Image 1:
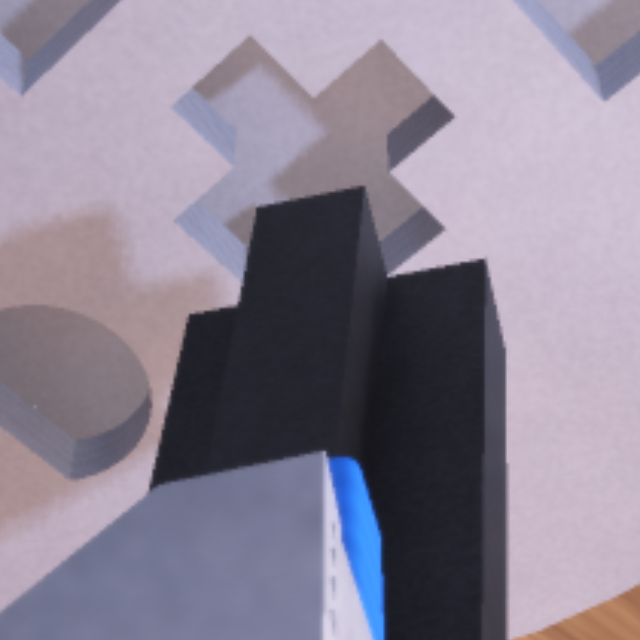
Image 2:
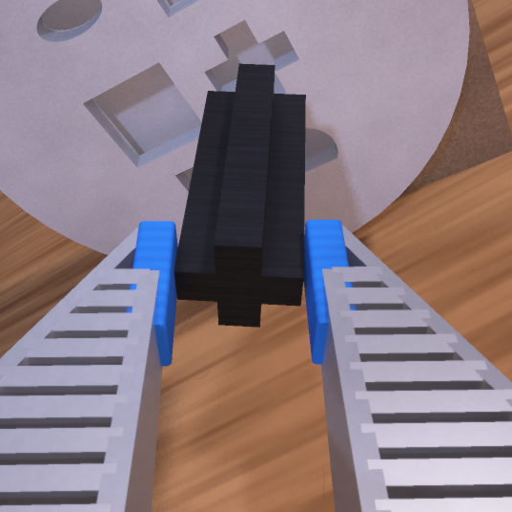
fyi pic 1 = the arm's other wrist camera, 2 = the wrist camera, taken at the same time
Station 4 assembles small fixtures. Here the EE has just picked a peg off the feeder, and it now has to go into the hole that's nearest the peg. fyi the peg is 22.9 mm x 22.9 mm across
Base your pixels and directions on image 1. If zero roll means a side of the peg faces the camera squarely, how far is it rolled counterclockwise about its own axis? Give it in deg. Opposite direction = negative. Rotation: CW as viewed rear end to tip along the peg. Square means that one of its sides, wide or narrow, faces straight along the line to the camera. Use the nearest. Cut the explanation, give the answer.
19
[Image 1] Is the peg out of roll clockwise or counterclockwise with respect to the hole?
Clockwise
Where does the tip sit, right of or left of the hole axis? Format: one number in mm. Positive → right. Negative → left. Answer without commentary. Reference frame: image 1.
2.7
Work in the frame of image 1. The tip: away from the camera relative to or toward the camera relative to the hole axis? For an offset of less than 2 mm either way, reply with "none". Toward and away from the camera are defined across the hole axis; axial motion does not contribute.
none
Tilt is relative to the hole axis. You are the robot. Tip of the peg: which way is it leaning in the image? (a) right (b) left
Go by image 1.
a
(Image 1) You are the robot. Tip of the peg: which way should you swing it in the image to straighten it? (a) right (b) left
b
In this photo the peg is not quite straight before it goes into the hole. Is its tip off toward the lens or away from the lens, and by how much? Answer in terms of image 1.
Away from the lens, 4°
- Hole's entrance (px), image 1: (311, 169)
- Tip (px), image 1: (347, 333)
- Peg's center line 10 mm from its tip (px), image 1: (340, 403)
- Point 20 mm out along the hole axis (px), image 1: (311, 301)
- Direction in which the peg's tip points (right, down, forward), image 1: [0.05, -0.67, 0.74]
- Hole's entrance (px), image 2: (251, 65)
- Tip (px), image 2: (256, 107)
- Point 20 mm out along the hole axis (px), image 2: (253, 106)
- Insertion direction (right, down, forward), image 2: [-0.02, -0.71, 0.70]
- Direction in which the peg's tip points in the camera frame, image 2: [0.06, -0.75, 0.66]
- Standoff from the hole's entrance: 24.3 mm
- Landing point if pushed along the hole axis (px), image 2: (254, 56)
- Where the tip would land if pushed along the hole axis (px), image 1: (344, 170)
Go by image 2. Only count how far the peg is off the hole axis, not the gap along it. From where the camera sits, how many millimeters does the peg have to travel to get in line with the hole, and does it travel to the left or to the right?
0.8 mm, to the left
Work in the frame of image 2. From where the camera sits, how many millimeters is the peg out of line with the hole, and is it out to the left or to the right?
0.8 mm, to the right
